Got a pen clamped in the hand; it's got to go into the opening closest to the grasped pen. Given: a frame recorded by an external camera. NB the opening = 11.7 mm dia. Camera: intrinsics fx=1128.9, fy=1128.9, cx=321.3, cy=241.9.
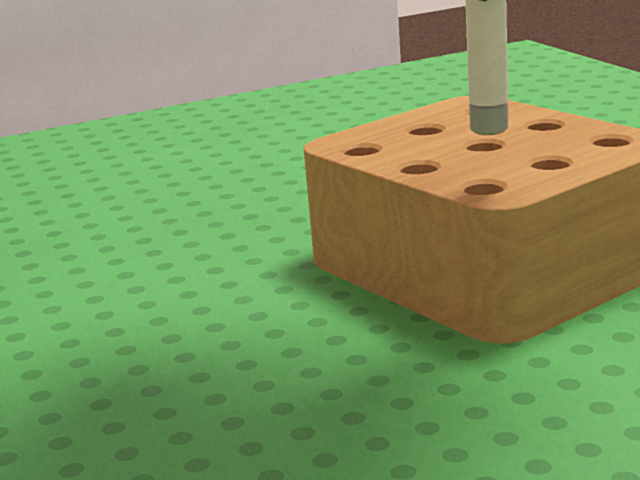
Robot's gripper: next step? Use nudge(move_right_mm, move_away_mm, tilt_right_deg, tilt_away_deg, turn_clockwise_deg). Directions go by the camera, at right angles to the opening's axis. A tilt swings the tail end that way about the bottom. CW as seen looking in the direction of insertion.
nudge(-2.1, 3.4, 0, 0, 0)
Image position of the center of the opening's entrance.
(483, 186)
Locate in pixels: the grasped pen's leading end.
(489, 130)
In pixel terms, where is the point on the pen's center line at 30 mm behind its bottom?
(486, 25)
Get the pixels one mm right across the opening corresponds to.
3.5
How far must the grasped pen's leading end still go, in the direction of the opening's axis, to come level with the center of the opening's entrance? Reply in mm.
18 mm
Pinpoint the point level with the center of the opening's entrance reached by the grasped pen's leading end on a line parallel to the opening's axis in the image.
(490, 190)
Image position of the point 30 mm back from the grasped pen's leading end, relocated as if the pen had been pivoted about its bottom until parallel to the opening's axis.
(486, 25)
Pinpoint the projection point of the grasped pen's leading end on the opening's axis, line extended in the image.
(481, 127)
